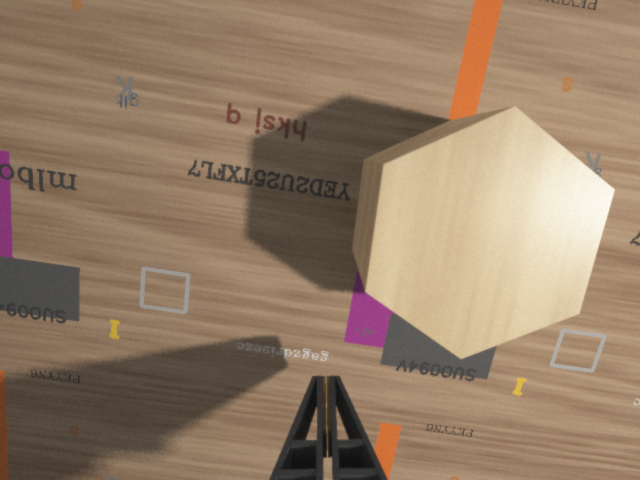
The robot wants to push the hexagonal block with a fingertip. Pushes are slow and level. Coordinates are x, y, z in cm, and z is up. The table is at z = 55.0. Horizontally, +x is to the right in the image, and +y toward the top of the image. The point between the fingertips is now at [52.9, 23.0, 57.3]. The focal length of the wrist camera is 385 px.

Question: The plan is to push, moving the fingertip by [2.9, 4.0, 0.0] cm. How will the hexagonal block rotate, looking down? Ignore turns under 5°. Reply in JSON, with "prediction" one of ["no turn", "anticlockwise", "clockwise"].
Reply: {"prediction": "no turn"}
